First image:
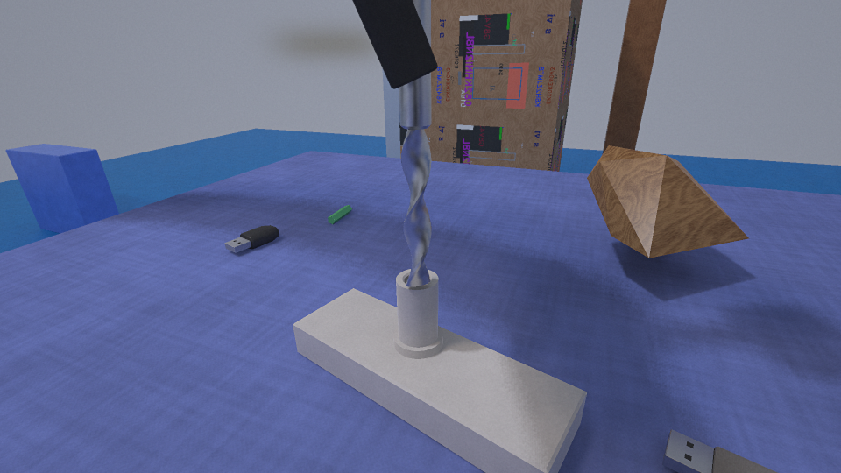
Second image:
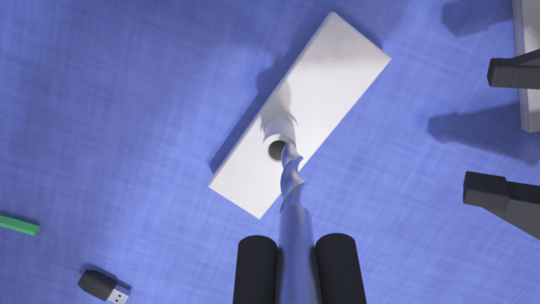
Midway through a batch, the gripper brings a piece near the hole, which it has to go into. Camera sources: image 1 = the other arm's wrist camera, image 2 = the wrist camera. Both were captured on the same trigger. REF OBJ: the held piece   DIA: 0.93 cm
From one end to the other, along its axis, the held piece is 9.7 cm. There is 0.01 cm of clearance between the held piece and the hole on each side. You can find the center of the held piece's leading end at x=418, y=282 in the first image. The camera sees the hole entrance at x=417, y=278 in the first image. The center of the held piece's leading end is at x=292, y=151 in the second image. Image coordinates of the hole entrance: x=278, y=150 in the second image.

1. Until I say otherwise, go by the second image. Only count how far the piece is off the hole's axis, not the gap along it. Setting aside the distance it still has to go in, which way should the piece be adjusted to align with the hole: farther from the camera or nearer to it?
Farther

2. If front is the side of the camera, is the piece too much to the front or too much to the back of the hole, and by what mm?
Too much to the front, 0.6 mm.
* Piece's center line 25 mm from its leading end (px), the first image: x=417, y=216
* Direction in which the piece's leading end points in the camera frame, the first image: [0.01, 0.91, 0.41]
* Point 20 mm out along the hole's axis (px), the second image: x=277, y=169
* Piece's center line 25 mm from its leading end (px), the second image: x=293, y=175
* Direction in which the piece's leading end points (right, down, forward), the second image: [0.05, -0.36, 0.93]
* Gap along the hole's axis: 1.6 mm
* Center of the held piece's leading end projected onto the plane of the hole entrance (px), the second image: x=291, y=149
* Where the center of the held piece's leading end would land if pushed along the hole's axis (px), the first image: x=418, y=286

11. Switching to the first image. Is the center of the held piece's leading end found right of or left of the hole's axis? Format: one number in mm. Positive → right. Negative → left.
0.4
